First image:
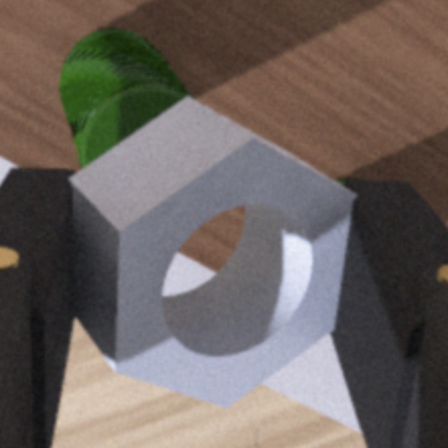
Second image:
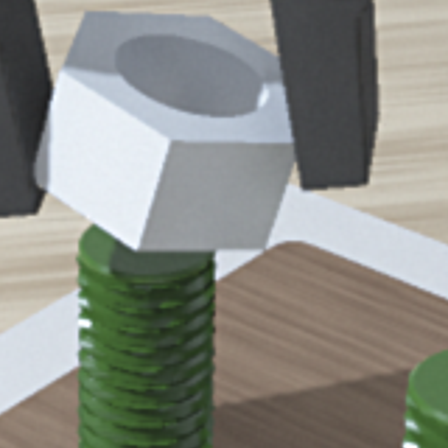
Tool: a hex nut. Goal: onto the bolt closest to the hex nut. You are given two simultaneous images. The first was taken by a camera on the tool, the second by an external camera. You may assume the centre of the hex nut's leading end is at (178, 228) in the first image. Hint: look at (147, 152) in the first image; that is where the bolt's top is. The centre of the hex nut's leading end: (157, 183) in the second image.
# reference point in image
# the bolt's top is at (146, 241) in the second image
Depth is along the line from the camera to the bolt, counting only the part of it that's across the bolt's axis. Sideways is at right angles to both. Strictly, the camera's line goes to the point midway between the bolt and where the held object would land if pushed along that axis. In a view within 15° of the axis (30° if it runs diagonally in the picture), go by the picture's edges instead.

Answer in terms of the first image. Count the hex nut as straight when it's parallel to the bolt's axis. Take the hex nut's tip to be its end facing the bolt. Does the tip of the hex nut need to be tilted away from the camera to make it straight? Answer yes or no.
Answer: yes
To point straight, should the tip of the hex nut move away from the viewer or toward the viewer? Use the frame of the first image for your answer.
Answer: away
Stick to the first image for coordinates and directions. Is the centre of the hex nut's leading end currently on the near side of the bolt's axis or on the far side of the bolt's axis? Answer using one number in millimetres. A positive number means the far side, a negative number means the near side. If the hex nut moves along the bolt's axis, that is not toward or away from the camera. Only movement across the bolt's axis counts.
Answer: 7
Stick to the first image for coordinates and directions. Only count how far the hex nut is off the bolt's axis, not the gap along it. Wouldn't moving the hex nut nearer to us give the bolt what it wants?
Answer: Yes
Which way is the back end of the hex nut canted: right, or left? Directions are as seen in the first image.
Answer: It's canted right.
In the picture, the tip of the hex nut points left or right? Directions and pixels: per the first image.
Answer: left
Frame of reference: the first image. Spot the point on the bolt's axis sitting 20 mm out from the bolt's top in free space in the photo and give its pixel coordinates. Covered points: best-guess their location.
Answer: (174, 206)
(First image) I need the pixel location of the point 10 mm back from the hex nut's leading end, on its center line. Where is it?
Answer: (212, 258)
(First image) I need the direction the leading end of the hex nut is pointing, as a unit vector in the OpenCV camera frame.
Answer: [-0.41, -0.43, 0.80]
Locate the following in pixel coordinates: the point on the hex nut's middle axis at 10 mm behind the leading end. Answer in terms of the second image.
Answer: (176, 120)
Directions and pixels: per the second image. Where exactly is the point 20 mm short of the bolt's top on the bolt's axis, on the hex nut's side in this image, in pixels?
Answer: (147, 112)
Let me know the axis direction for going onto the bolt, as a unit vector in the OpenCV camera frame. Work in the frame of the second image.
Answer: [0.03, 0.86, 0.50]
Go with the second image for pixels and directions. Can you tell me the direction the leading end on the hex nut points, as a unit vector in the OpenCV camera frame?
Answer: [-0.21, 0.82, 0.54]
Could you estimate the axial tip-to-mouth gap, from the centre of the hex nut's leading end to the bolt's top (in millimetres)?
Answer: 13
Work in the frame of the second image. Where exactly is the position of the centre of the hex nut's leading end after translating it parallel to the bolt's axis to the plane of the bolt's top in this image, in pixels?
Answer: (157, 265)
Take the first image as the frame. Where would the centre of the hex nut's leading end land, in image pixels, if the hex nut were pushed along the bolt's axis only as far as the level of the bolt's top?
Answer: (161, 192)
